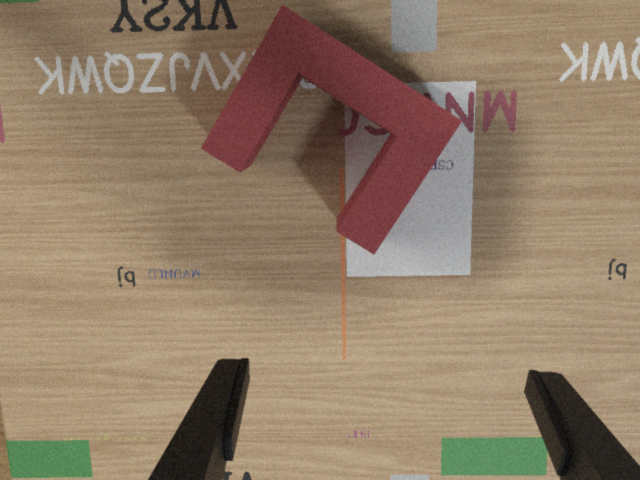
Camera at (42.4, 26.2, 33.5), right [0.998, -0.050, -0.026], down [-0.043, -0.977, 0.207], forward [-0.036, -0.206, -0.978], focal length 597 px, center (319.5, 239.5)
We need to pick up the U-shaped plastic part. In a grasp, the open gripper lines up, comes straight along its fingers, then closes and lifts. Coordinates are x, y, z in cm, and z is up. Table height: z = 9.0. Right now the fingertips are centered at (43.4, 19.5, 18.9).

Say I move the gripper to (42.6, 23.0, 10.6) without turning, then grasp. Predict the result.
It's held firmly, and lifts cleanly.

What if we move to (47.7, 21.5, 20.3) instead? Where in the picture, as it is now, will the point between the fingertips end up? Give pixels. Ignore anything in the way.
(578, 310)

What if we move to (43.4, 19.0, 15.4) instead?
(378, 340)

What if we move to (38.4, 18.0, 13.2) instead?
(237, 349)

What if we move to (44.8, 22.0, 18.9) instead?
(441, 278)
